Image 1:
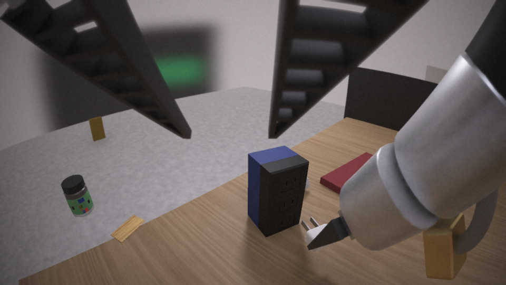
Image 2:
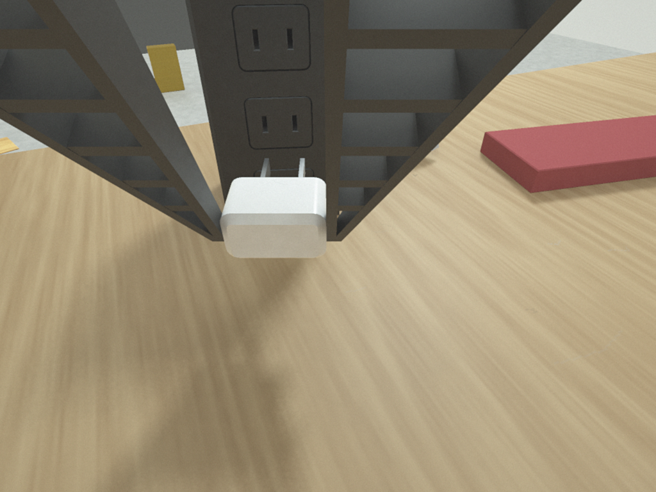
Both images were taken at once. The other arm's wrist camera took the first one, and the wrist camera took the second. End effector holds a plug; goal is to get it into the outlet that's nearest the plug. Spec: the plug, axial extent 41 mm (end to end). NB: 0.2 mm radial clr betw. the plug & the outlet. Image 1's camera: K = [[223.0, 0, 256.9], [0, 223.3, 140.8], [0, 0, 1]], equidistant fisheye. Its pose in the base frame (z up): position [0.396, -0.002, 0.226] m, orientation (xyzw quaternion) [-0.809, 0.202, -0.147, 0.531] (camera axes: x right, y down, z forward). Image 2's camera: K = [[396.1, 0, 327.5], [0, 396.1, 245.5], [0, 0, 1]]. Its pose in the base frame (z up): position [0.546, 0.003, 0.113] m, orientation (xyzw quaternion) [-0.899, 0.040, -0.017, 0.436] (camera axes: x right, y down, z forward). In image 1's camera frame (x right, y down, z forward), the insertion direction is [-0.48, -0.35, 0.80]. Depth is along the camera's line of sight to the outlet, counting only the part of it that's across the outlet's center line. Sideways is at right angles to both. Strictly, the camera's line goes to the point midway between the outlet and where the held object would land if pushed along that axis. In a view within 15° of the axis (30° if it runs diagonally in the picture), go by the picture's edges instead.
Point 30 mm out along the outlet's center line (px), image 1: [303, 217]
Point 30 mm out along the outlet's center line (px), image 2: [279, 154]

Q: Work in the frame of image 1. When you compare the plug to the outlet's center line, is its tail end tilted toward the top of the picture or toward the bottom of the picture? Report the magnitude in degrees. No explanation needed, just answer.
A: Down, 7°

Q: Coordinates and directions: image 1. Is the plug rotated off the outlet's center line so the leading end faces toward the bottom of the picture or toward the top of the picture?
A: Up
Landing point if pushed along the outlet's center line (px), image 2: [285, 129]
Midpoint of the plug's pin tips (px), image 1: [306, 219]
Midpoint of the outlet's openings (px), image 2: [279, 123]
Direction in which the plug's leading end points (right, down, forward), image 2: [0.00, -0.68, 0.73]
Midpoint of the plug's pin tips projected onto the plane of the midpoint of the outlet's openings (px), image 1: [289, 204]

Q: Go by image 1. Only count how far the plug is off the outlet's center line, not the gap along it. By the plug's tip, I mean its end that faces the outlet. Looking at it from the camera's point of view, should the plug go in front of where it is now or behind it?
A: front

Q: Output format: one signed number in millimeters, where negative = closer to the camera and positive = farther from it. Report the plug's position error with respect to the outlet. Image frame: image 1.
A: 3.3
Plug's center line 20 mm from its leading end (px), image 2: [280, 198]
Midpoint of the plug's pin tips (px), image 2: [285, 165]
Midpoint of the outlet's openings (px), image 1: [288, 203]
